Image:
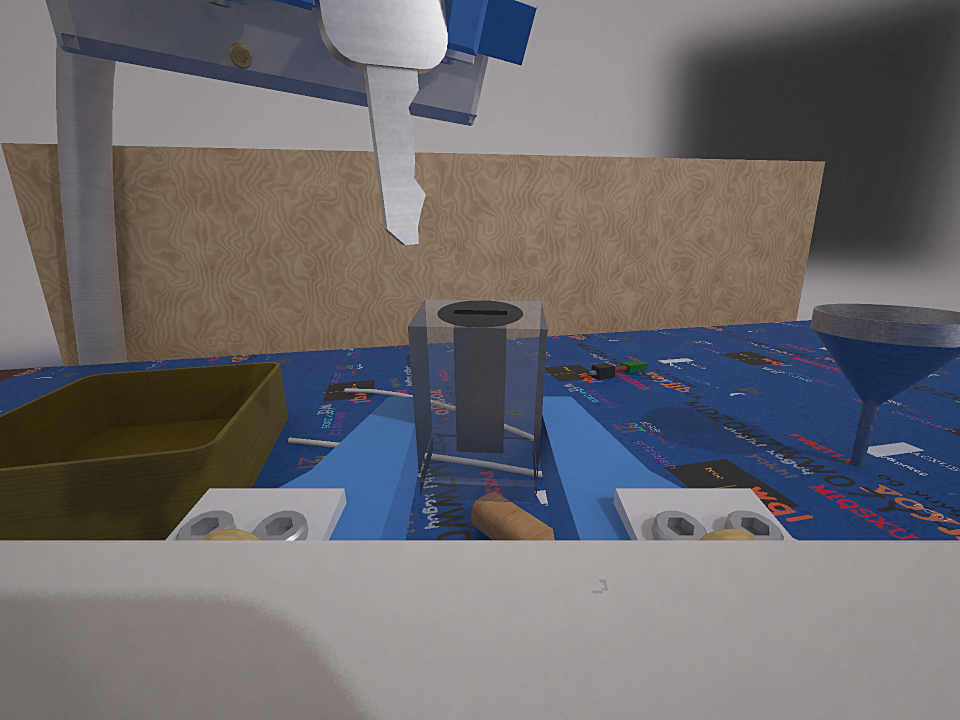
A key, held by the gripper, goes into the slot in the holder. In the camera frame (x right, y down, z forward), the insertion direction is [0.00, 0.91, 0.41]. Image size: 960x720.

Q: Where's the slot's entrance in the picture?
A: (480, 312)
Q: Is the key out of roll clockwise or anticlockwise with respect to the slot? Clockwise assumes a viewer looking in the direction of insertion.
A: Anticlockwise
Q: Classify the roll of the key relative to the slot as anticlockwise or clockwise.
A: Anticlockwise
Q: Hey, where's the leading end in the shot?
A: (410, 244)
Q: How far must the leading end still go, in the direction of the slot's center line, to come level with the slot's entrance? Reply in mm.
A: 10 mm
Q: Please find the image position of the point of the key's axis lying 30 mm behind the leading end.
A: (389, 56)
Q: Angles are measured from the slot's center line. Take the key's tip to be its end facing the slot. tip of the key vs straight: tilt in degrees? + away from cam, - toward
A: -6°
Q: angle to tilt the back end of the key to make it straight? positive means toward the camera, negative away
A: +6°
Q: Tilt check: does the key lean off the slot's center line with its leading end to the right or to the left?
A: Right
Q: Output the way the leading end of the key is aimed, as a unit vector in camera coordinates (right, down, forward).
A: [0.06, 0.94, 0.32]
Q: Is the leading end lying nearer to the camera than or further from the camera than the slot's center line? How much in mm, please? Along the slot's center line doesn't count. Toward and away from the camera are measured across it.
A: Further, 13 mm
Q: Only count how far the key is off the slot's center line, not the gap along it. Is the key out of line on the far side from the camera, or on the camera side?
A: On the far side from the camera, 13 mm.
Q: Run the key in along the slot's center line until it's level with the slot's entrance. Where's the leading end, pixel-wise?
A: (413, 294)
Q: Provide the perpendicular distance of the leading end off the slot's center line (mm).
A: 18 mm
